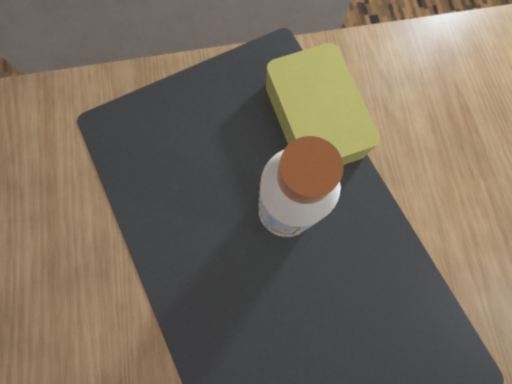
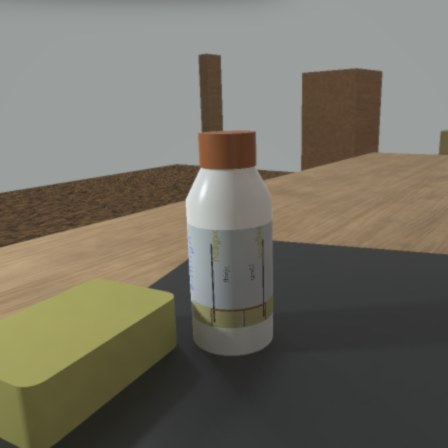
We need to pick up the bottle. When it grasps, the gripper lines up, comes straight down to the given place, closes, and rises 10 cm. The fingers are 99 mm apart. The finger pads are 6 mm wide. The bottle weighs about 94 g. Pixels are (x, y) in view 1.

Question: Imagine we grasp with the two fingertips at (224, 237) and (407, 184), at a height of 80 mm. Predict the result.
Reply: It slips out as the fingers close.
